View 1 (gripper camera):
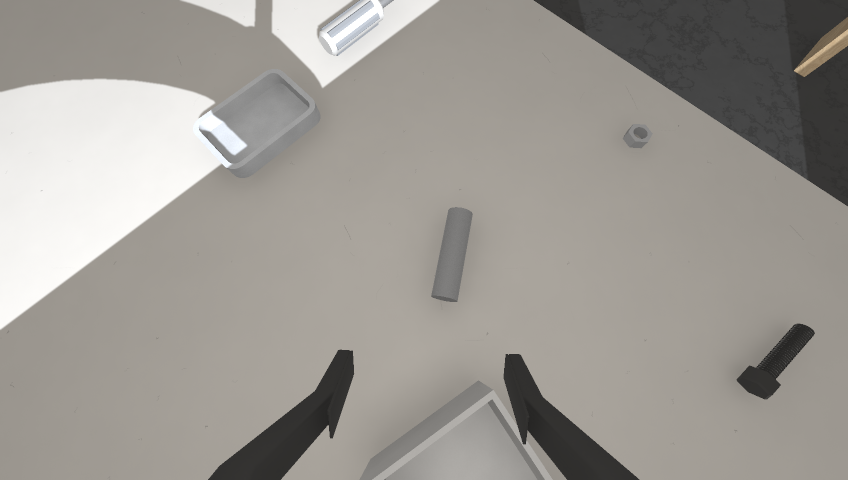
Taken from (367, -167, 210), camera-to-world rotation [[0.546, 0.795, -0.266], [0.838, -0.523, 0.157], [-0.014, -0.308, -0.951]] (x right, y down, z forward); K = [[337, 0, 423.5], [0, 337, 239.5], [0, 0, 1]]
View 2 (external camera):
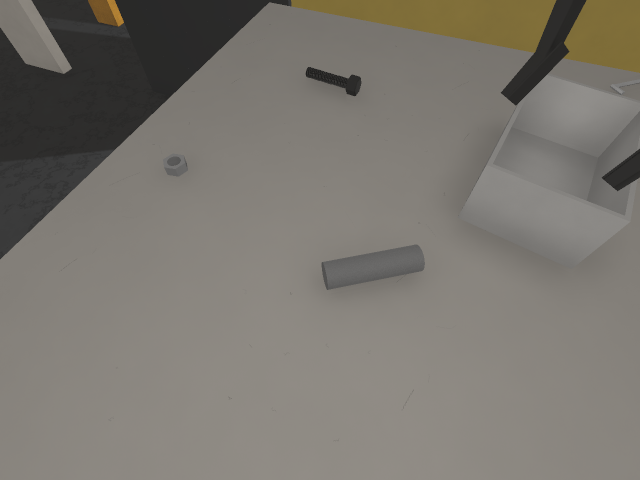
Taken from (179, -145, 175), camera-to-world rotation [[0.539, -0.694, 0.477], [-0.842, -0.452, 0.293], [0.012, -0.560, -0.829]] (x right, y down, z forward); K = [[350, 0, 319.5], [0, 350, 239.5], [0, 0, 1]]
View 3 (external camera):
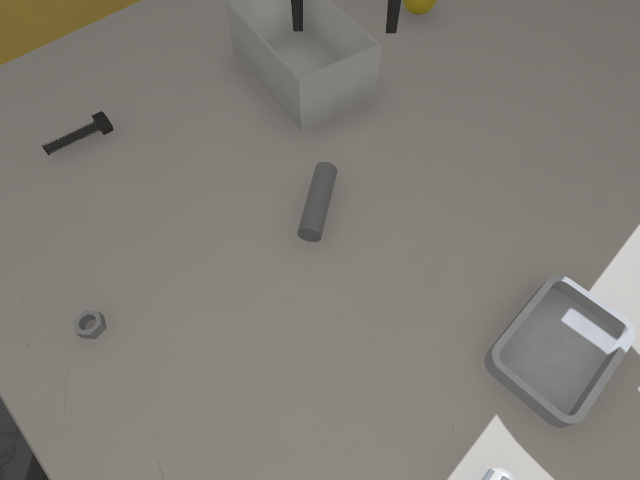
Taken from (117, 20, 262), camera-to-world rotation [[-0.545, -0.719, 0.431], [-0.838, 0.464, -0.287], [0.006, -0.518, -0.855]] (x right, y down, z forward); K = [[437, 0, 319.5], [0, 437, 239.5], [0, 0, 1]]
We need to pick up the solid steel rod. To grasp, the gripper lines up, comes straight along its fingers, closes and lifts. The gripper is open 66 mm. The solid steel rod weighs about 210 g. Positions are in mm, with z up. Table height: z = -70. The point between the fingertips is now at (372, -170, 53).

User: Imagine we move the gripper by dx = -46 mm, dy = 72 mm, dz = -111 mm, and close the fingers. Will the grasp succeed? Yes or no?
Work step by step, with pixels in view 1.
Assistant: Open fingertips: (430, 257) and (511, 258)
Their height above the table: 12 mm
Way in: clear.
The fingers overlap it by 16 mm from their tips.
Width at the pads: 20 mm
Once gripped, the pads press on it head-on.
Weight: about 210 g
Center of mass: (452, 254)
The pads can hold that.
Answer: Yes
